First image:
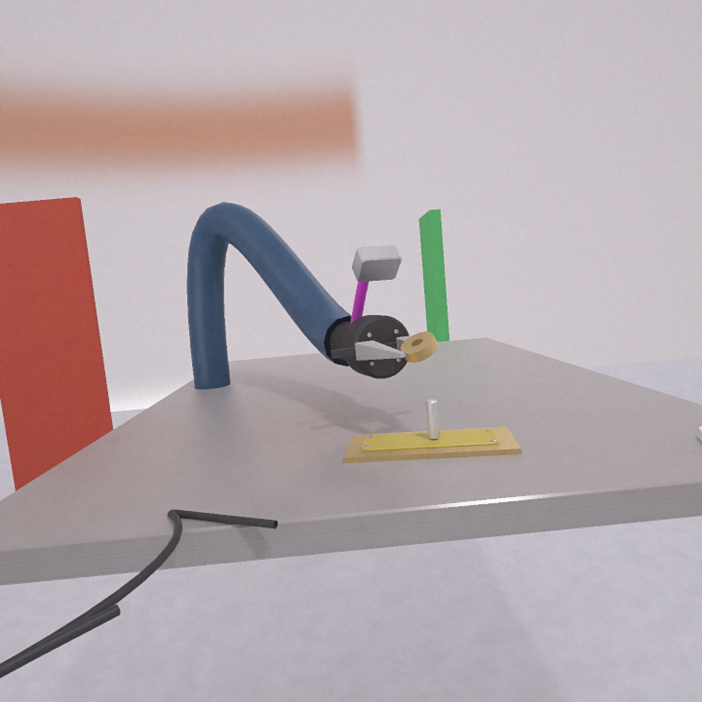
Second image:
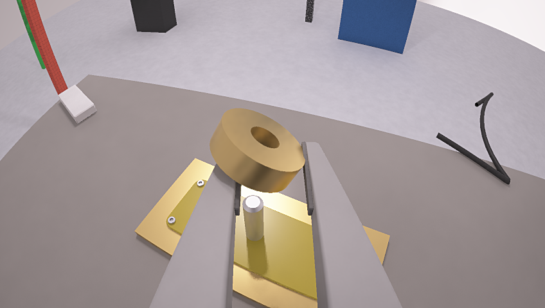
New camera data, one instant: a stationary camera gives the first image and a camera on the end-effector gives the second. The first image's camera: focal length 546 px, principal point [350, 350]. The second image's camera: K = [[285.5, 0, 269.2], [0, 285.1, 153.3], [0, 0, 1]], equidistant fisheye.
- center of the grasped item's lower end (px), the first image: [421, 351]
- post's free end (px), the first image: [431, 400]
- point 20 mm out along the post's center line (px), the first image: [430, 380]
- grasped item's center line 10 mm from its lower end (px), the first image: [417, 343]
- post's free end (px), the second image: [252, 201]
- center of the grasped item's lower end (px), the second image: [251, 158]
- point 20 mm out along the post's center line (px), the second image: [251, 180]
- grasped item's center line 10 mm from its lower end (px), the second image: [262, 140]
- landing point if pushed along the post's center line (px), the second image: [254, 219]
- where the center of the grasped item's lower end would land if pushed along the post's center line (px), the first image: [425, 398]
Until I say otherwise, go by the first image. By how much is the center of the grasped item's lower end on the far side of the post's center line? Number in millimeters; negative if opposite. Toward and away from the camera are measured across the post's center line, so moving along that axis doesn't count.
9.8
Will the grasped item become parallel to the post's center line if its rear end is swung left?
no
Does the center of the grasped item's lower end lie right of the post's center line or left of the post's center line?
left
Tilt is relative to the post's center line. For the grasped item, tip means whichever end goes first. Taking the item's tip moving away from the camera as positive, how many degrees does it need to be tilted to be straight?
-24°
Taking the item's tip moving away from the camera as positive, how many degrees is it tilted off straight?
24°
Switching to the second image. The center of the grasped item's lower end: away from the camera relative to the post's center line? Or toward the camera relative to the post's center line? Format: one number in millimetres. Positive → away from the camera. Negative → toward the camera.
-11.7
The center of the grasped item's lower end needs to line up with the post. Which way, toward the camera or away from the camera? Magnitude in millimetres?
away, 11.7 mm
